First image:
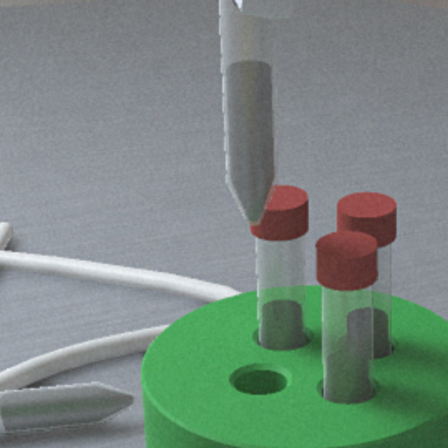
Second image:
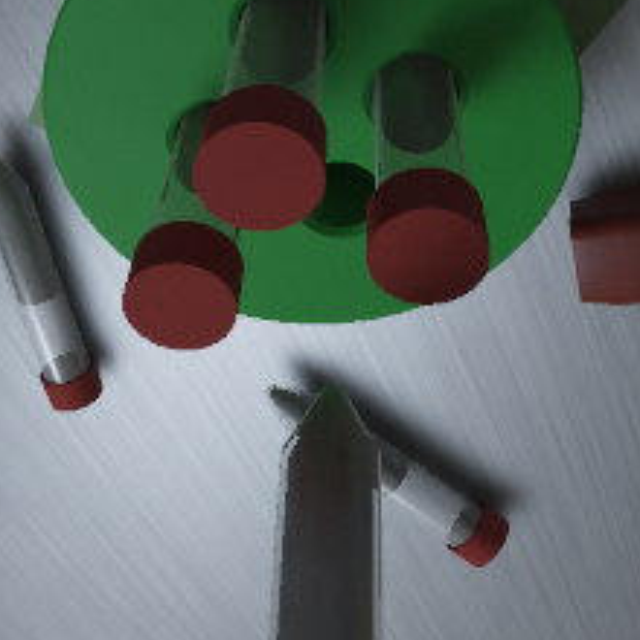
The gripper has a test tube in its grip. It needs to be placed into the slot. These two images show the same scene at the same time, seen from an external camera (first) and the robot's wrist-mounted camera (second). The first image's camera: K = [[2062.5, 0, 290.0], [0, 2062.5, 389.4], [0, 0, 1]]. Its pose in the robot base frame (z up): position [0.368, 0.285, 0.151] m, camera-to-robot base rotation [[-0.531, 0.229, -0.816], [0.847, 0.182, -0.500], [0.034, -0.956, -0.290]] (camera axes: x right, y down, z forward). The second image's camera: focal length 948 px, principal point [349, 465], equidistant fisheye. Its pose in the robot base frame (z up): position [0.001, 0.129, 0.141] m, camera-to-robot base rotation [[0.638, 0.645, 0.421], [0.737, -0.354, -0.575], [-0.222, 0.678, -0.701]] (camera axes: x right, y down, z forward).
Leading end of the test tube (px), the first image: [254, 222]
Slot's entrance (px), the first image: [260, 378]
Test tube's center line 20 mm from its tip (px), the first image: [250, 127]
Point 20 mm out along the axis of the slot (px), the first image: [257, 291]
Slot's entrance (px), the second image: [340, 199]
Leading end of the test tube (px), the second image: [332, 392]
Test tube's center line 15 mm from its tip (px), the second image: [329, 506]
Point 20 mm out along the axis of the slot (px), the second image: [337, 298]
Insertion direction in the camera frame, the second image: [0.01, -0.78, 0.63]
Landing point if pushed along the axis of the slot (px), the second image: [339, 200]
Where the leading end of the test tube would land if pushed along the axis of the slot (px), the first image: [259, 378]
